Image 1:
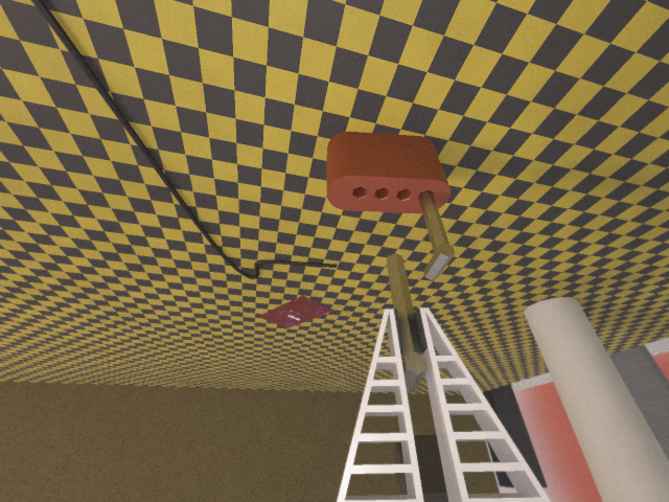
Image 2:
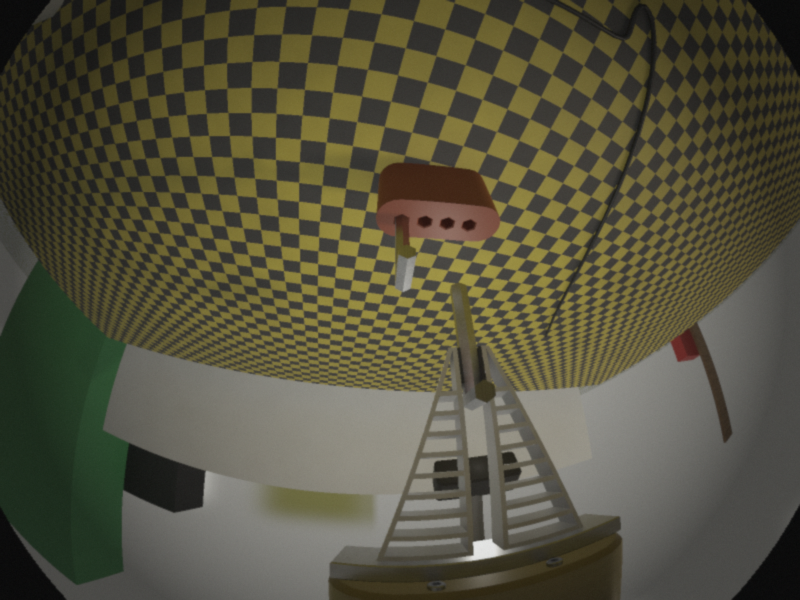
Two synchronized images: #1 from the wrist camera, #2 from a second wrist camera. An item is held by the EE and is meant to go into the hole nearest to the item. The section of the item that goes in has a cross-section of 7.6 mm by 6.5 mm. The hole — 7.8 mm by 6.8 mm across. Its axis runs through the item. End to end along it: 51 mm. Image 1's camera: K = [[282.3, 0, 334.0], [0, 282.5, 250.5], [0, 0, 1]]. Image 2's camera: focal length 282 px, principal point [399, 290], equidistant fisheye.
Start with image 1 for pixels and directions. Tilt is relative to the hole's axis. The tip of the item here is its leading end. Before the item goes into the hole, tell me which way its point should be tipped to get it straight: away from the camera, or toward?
Toward
